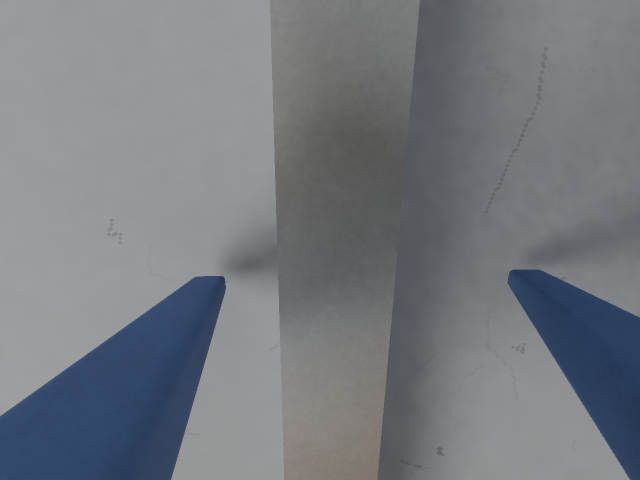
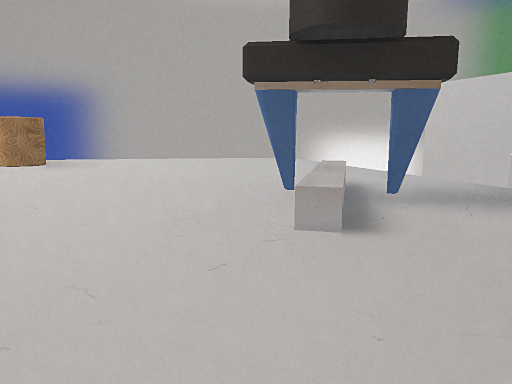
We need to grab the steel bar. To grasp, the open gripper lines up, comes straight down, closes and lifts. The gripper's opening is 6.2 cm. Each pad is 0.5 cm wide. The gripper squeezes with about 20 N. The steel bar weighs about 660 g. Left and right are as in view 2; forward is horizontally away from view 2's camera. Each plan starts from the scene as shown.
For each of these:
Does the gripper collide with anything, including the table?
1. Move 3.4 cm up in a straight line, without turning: No
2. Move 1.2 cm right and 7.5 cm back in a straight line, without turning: Yes
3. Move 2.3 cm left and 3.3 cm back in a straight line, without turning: No
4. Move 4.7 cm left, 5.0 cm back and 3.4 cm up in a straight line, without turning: No
